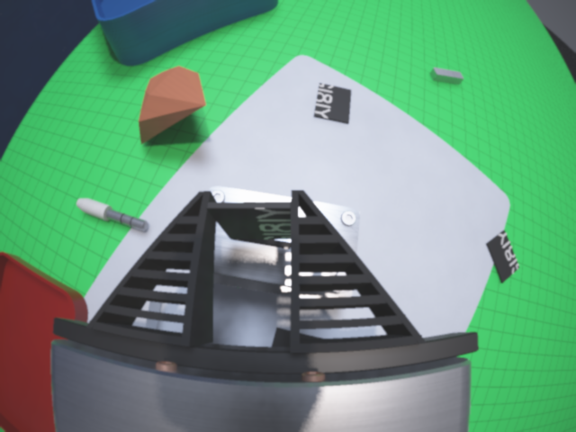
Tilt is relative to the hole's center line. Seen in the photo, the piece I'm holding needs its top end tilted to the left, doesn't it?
No
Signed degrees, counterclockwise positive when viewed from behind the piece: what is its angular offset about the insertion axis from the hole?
+8.2
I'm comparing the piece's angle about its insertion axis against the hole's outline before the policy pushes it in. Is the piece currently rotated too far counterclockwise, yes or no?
Yes.
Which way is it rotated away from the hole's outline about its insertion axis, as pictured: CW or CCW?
CCW
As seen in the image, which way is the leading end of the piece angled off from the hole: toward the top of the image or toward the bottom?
bottom
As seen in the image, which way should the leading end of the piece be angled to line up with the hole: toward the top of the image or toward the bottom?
top
